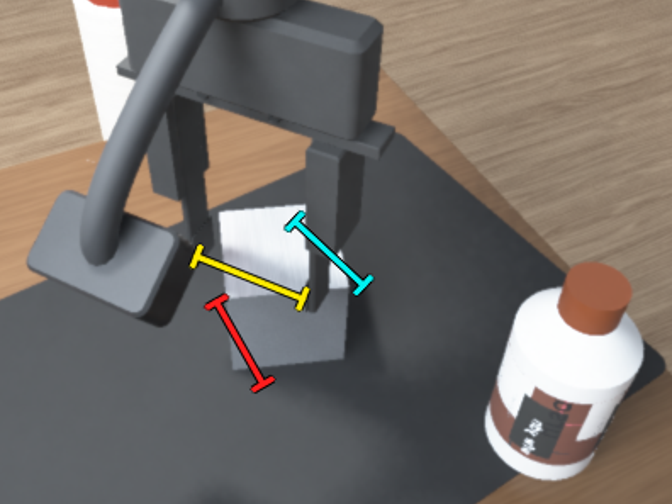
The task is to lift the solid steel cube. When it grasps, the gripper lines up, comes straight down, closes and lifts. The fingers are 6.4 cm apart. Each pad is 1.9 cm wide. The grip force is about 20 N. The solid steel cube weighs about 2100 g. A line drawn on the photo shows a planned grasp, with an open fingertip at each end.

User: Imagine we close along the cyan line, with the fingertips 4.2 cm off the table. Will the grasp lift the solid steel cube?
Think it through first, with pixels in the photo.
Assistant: Open fingertips: (294, 221) and (363, 285)
Way in: clear.
The fingers overlap it by 2.2 cm from their tips.
They meet a corner or a slope.
That's too steep for friction to hold.
Answer: No
